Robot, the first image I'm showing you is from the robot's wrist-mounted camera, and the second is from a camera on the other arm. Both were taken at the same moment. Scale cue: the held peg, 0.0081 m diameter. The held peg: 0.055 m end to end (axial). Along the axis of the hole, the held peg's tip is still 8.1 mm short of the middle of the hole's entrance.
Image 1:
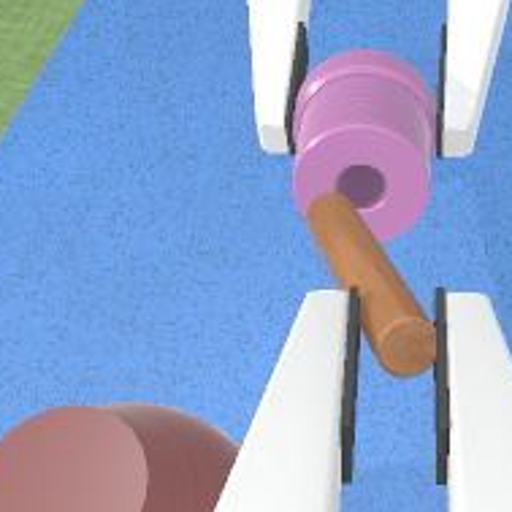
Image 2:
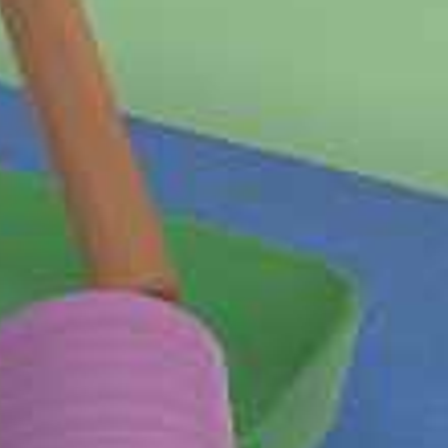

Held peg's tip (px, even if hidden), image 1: (330, 215)
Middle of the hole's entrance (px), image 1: (361, 188)
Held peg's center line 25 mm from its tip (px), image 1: (360, 265)
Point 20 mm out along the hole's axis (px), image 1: (356, 253)
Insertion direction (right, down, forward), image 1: [0.01, -0.60, 0.80]
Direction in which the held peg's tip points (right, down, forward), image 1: [-0.23, -0.37, 0.90]
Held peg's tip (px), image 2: (142, 309)
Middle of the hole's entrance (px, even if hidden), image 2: (96, 375)
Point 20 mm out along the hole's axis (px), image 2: (86, 217)
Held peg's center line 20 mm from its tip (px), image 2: (83, 133)
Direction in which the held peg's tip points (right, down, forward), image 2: [0.28, 0.91, -0.32]
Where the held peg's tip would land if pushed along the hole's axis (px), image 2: (148, 375)
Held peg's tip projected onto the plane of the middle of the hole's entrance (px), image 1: (333, 190)
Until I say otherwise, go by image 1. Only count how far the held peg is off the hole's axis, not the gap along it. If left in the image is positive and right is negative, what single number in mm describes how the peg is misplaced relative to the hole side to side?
+5 mm
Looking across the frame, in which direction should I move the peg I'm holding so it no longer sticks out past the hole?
To the right.
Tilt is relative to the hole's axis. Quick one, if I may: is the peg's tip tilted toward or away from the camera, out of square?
Away
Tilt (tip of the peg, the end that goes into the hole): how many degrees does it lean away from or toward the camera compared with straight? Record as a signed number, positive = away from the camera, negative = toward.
16°
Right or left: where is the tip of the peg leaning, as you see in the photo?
left
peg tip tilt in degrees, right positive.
-12
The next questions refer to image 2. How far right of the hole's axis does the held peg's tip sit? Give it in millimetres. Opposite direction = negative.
5
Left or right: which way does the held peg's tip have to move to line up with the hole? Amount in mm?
5 mm left
